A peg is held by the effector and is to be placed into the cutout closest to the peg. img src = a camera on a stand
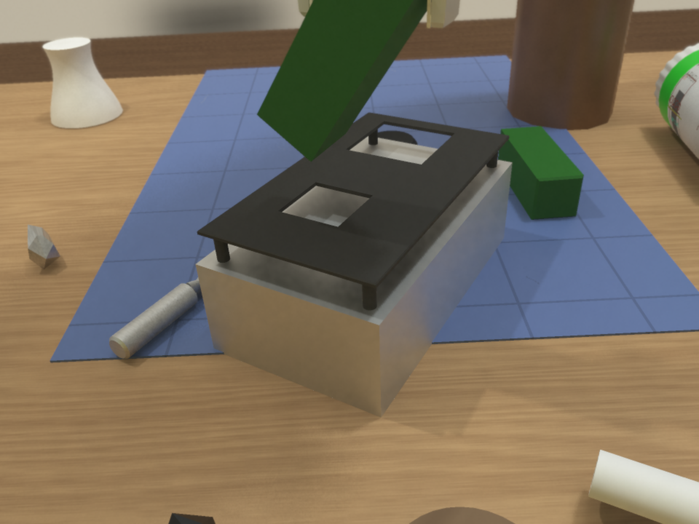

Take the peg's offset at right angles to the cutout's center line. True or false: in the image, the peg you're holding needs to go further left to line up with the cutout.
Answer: False

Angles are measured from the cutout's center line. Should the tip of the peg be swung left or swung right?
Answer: It should be swung right.

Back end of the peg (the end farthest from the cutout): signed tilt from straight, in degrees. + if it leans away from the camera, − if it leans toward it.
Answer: -22°

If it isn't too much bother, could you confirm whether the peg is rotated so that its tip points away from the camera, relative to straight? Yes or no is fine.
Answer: Yes

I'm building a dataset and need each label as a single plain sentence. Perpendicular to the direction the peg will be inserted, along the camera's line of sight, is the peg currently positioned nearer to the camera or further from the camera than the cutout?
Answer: It is positioned nearer to the camera.
